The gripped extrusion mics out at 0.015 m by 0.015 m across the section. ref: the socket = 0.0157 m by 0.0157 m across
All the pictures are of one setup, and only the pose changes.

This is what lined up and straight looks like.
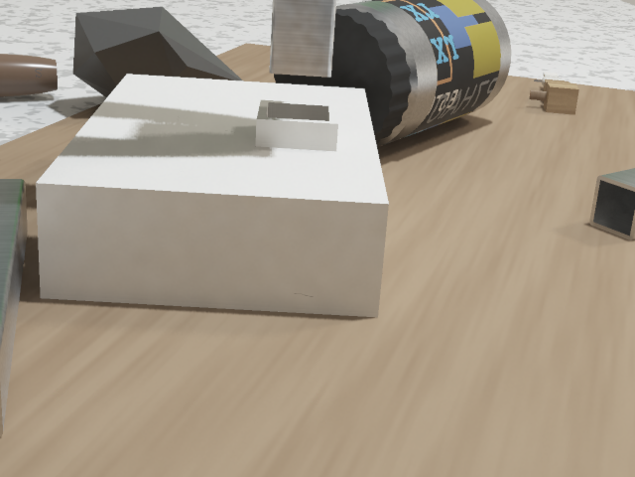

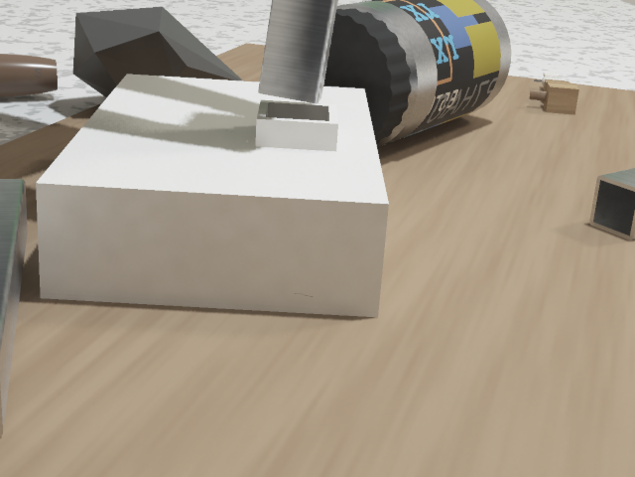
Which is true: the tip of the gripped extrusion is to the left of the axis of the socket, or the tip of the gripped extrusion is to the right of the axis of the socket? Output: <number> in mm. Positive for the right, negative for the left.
-2.2
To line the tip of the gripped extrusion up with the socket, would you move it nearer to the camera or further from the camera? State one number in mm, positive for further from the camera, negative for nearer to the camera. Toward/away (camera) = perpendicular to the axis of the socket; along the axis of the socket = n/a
-1.4
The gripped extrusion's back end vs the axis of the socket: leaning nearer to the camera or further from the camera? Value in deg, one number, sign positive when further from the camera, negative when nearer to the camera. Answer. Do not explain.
+6
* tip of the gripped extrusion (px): (290, 95)
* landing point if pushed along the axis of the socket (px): (289, 109)
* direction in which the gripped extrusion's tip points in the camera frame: [-0.17, 0.95, 0.26]

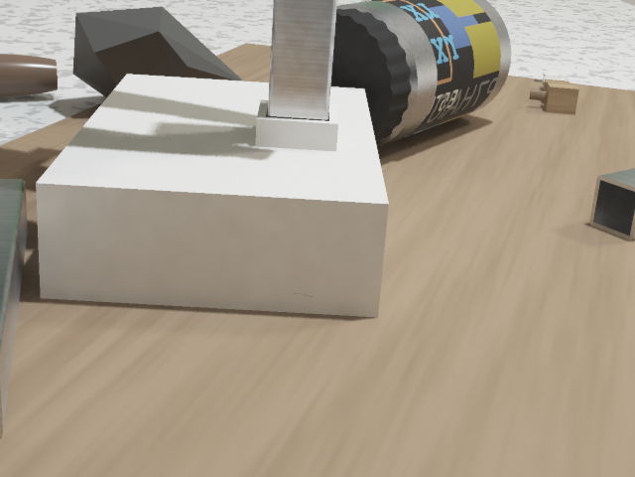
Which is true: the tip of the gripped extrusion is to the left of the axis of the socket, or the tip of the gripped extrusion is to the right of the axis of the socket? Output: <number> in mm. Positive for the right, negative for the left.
0.0
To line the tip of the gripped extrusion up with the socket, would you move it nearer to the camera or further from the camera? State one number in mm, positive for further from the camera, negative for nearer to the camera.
-0.1
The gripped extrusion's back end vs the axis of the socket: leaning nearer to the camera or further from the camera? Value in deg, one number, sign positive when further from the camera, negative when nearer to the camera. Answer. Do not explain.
0
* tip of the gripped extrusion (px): (298, 110)
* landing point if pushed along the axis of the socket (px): (298, 111)
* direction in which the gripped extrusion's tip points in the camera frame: [-0.07, 0.93, 0.36]

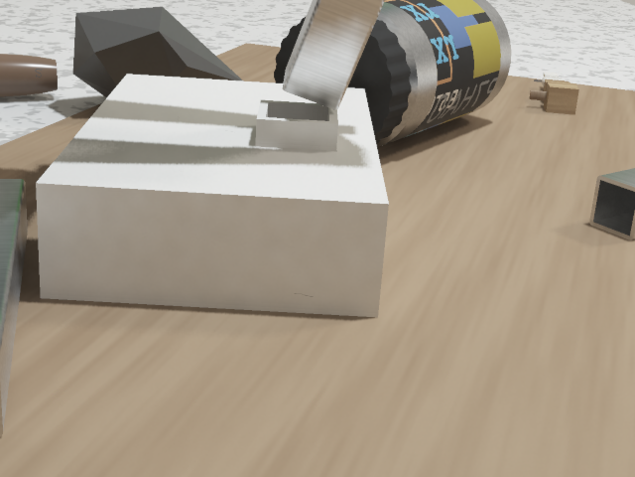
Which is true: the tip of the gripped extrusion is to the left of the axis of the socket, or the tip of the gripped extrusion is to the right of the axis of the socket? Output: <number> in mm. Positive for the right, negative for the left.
+3.0
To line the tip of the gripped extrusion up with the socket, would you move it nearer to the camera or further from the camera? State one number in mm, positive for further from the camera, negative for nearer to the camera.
-6.6
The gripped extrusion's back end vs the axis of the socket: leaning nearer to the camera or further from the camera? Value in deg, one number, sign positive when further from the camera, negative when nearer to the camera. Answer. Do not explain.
-11
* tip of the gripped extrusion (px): (311, 88)
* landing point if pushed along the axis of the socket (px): (310, 105)
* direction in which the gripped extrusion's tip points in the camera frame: [-0.36, 0.79, 0.50]

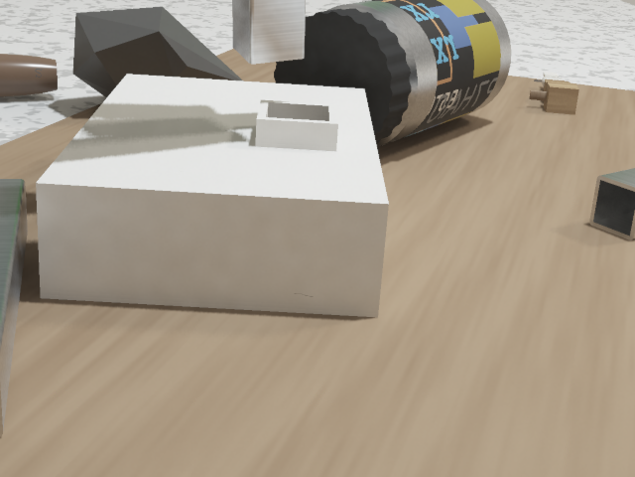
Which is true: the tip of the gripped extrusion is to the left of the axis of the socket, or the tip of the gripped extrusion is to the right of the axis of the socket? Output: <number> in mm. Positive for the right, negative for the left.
-8.4
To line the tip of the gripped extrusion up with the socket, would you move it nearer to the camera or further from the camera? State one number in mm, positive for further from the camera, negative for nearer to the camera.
-14.1
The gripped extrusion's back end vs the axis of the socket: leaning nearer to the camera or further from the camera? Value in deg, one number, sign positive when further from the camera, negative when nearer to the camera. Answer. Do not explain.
-8
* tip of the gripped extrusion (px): (268, 52)
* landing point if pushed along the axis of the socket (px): (266, 96)
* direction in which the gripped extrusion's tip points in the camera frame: [-0.03, 0.87, 0.48]

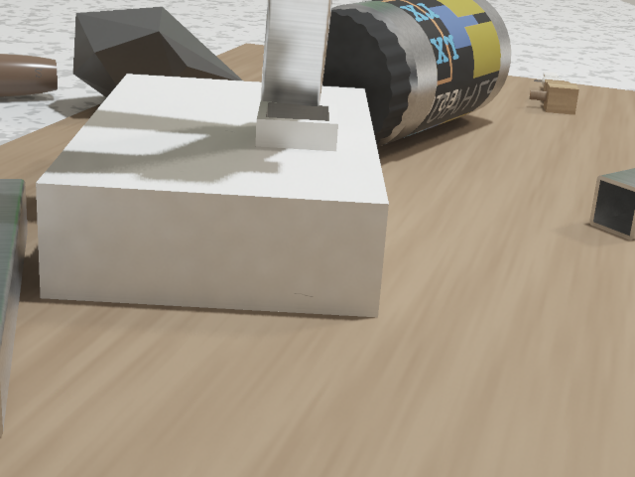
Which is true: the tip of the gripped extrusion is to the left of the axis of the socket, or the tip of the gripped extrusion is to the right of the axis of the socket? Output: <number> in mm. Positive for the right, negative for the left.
-2.1
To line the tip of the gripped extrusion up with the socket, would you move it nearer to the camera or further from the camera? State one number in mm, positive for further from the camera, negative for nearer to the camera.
-6.1
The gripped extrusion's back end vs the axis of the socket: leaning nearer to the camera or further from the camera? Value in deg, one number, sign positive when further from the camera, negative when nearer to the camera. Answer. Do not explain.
-21
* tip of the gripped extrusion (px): (291, 87)
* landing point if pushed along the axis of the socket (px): (290, 105)
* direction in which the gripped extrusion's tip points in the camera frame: [-0.10, 0.74, 0.66]

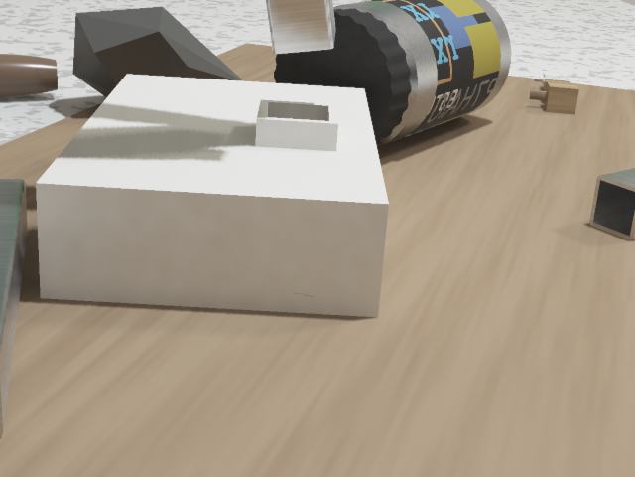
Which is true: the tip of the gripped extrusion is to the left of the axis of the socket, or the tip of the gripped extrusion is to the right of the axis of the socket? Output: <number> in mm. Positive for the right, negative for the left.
+0.7
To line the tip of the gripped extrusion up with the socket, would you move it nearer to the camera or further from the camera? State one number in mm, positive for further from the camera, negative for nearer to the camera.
-4.4
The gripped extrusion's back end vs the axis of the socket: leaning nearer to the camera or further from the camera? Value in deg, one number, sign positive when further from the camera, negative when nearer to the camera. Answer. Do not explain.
-9
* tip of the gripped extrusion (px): (305, 40)
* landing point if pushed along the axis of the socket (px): (301, 107)
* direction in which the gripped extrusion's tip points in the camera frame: [0.11, 0.86, 0.50]

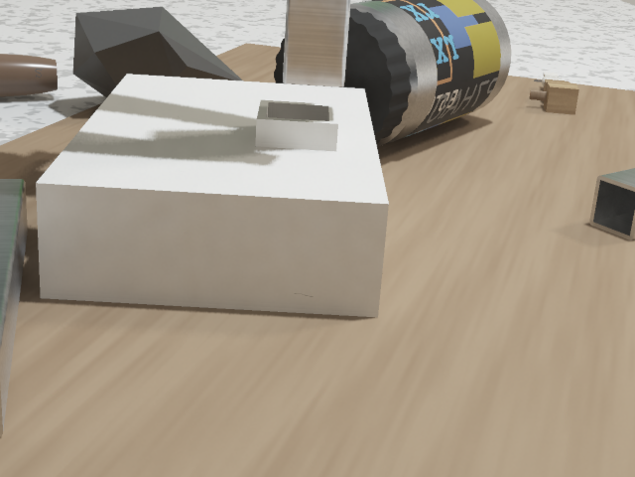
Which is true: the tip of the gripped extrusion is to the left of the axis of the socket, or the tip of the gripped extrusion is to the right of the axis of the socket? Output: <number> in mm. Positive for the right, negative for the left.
+3.4
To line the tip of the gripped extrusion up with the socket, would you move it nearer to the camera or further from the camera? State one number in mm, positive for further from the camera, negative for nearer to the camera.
+0.2
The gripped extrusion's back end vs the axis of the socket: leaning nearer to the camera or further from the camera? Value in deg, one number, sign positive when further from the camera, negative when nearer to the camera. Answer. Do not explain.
-4
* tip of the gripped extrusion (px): (313, 76)
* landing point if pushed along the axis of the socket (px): (311, 112)
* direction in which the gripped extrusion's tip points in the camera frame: [-0.06, 0.90, 0.42]
